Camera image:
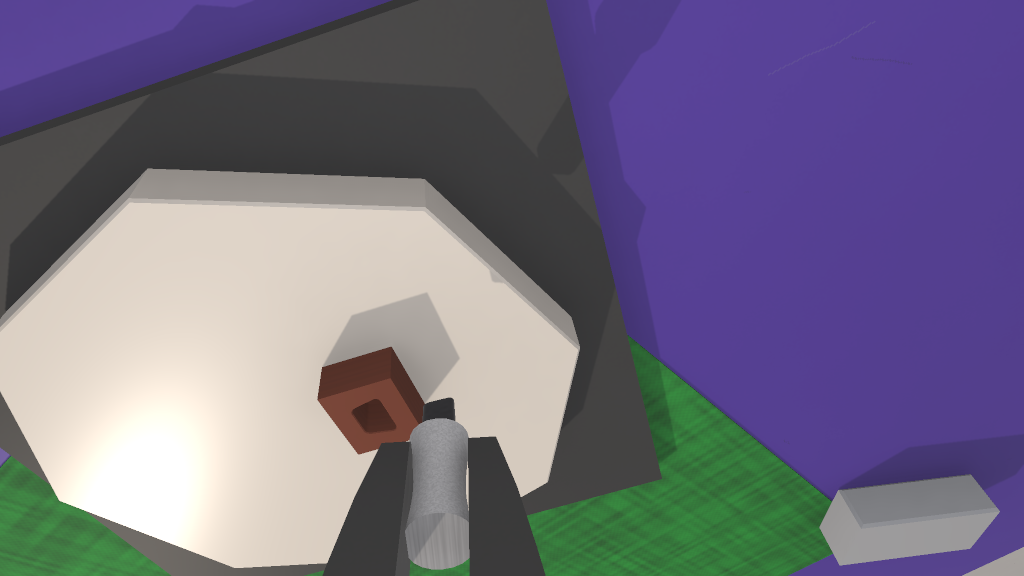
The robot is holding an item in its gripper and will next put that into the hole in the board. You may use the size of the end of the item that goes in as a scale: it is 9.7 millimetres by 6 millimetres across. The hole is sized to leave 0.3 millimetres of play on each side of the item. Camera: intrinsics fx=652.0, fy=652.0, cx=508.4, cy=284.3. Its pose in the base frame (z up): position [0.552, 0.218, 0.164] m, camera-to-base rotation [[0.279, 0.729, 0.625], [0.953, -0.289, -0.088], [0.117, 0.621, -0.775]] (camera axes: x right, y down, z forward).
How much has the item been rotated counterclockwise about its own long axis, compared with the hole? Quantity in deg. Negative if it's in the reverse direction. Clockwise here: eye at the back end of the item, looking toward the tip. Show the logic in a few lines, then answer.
Across its tip, its midline runs from (425, 417) to (454, 415)
Matched to the hole, that would run from (426, 420) to (453, 412)
So it's rolled about 16° clockwise
Answer: -16

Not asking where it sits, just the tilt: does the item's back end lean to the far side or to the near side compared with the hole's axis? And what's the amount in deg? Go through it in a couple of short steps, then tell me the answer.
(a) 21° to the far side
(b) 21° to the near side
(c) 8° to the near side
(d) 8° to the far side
If it were straight, the item would be seen about 50° from end-on
It's seen about 42° from end-on
Its back end leans 50 - 42 = 8° to the near side, so its tip points to the far side
Answer: c

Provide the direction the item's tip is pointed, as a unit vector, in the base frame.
[0.15, -0.02, -0.99]

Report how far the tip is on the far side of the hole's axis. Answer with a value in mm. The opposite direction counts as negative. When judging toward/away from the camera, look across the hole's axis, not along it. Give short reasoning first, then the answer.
Tip at (439, 416), hole at (373, 418)
Gap along the axis ≈ 6.2 mm
Pushed straight in, it lands at (438, 392)
Its miss has a component of 24.3 px to the near side
Scale that way ≈ 3.3 px/mm
Offset = 24.3 / 3.3 = 7.4 mm
Answer: -7.4

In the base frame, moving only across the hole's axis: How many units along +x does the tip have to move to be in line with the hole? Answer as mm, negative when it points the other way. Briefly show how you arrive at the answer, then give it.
Move right ≈ -13.1 mm, along [0.38, 0.93, 0.00]
Move to the far side ≈ 7.4 mm, along [0.93, -0.38, 0.00]
x: -13.1 × 0.38 + 7.4 × 0.93 = 1.9 mm
Answer: +1.9

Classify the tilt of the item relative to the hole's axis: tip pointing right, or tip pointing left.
Right

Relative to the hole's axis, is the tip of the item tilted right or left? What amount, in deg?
2° right
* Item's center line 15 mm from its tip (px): (439, 474)
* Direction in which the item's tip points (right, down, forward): [-0.09, -0.50, 0.86]
